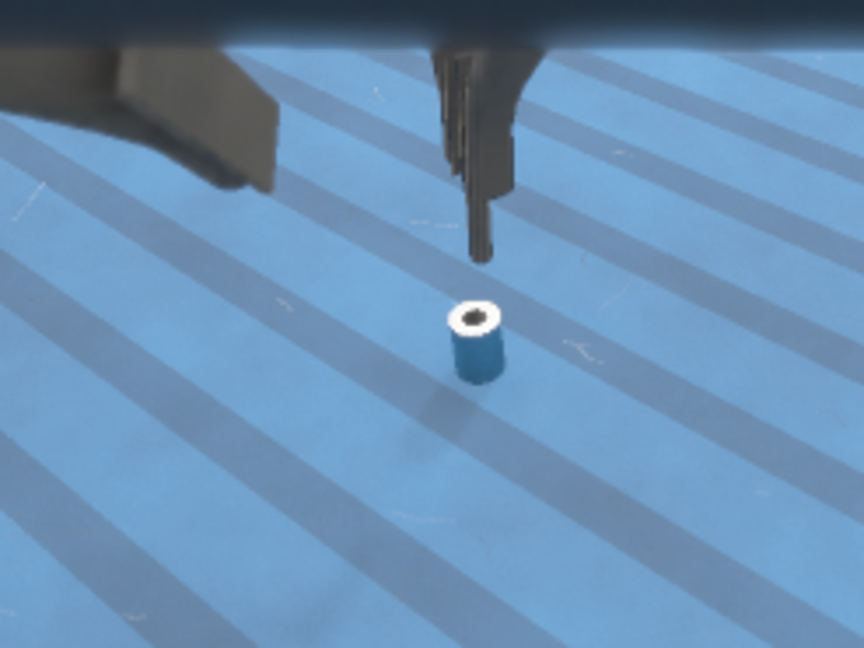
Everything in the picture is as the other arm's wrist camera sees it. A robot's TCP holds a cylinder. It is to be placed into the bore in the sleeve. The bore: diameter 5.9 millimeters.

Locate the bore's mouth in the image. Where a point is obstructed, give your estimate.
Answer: (474, 317)
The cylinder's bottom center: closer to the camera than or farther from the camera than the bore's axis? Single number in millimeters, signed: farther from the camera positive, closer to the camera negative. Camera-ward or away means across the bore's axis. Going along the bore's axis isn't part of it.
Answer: -1.2
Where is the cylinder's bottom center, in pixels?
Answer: (481, 258)
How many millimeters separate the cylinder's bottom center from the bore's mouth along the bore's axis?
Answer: 18.2 mm
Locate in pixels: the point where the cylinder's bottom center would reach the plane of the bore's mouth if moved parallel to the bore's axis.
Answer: (488, 319)
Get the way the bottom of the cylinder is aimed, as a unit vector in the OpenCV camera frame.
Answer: [-0.05, 0.76, 0.65]
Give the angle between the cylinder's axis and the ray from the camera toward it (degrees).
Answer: 44
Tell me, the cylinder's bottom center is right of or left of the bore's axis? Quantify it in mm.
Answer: 3.1 mm right
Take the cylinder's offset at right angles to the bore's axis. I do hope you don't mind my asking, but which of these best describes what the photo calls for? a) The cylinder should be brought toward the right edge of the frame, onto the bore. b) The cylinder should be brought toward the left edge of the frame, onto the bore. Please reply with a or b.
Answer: b
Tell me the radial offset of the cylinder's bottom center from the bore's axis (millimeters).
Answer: 3.3
